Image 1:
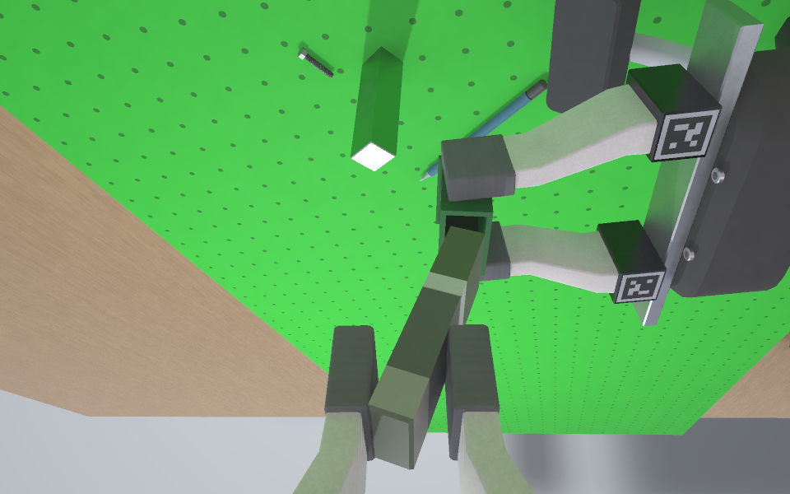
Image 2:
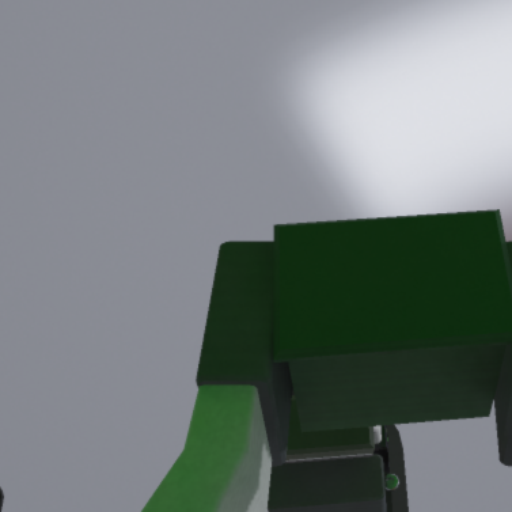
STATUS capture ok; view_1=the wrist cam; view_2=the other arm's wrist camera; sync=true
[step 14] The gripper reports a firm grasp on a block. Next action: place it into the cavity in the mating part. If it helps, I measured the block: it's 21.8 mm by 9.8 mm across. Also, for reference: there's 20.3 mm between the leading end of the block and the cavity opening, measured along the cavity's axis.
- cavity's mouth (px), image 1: x=463, y=244
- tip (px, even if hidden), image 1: x=465, y=256
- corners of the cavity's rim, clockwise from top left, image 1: x=446, y=215, x=486, y=216, x=479, y=271, x=442, y=270
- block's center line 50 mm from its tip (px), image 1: x=407, y=400
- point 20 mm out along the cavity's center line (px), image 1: x=464, y=288
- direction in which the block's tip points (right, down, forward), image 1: [0.35, -0.64, 0.69]
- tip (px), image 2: x=310, y=422
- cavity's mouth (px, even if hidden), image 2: x=391, y=371
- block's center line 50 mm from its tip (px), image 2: x=322, y=440
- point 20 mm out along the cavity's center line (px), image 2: x=390, y=418
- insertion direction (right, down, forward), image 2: [0.01, -0.64, -0.77]
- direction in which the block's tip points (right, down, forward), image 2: [0.03, -0.41, -0.91]
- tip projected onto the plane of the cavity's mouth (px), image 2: x=303, y=376
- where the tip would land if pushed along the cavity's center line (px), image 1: x=465, y=212

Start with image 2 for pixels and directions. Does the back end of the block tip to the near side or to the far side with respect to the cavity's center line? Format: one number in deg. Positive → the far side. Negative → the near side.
16

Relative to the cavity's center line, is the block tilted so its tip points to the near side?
yes

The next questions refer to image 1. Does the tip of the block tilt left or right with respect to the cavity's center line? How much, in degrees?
right, 16°

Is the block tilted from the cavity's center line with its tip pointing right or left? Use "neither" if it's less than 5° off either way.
right
